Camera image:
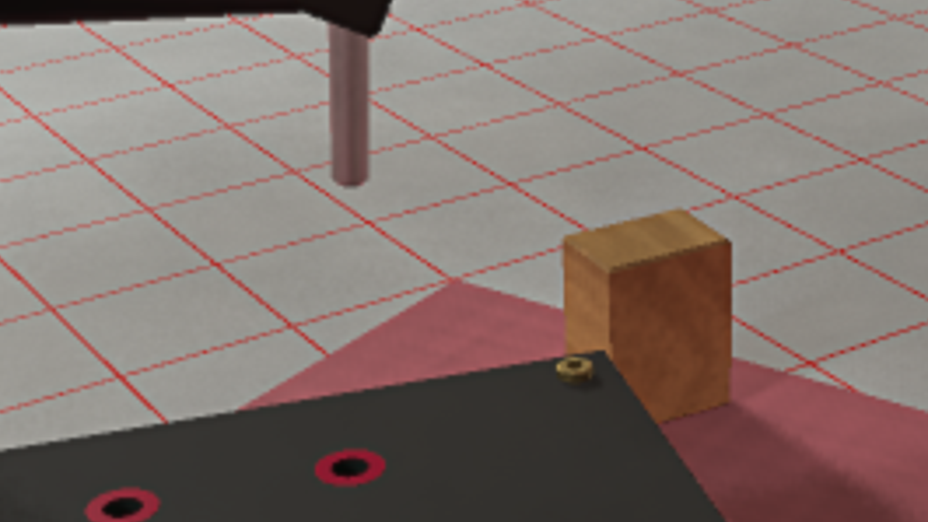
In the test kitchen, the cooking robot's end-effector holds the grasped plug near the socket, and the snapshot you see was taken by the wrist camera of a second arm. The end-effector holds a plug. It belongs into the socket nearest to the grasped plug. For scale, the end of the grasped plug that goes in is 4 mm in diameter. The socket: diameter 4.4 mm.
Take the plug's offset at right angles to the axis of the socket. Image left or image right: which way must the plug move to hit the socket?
Image left
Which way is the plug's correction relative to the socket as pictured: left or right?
Left
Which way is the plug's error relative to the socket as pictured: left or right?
Right
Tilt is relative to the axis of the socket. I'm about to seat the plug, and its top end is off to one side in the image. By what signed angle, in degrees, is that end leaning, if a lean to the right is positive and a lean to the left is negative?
4°
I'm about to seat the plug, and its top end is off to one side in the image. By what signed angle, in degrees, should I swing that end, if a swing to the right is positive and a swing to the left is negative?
-4°
